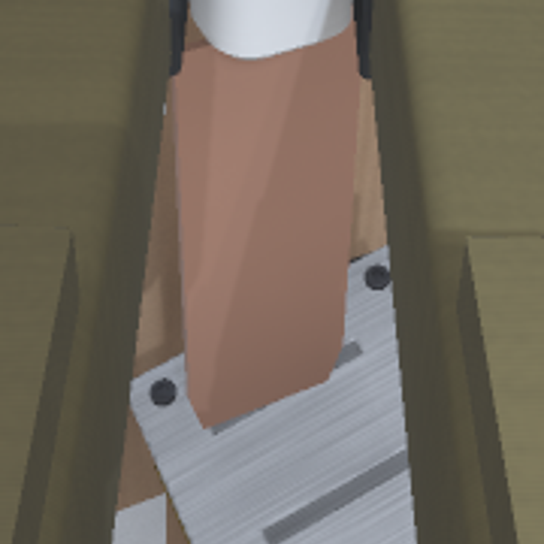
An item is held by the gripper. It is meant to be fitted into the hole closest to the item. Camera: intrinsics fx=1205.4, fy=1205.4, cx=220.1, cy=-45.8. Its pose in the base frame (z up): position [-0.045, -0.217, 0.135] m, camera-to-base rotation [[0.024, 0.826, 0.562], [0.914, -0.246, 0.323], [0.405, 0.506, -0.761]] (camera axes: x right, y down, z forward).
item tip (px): [265, 403]
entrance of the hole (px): [285, 384]
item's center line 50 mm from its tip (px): [268, 159]
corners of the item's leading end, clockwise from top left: [203, 425], [324, 378], [326, 381], [204, 429]
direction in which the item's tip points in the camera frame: [0.01, 0.83, 0.56]
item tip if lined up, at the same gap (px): [280, 370]
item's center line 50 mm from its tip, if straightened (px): [191, 192]
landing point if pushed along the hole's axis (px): [270, 417]

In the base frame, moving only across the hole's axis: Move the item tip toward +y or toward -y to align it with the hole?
+y

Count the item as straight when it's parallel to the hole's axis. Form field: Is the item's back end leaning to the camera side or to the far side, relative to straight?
The back end leans 2° to the far side.

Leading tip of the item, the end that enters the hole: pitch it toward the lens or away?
Away

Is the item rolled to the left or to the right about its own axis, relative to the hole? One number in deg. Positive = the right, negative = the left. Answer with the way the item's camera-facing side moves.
0

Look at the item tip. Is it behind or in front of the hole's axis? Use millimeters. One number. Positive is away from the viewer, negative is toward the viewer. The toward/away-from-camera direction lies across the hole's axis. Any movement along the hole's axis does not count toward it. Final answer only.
-4.4

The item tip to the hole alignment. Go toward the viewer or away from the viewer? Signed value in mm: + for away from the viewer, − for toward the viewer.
4.4

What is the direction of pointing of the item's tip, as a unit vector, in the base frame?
[1.00, -0.01, 0.00]

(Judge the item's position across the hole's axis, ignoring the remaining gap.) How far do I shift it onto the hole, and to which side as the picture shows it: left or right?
3.8 mm to the right

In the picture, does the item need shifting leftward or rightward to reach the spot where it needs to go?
It needs shifting rightward.

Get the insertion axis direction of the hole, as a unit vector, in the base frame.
[0.98, 0.20, 0.00]

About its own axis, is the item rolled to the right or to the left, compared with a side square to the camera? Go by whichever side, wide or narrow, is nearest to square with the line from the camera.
right
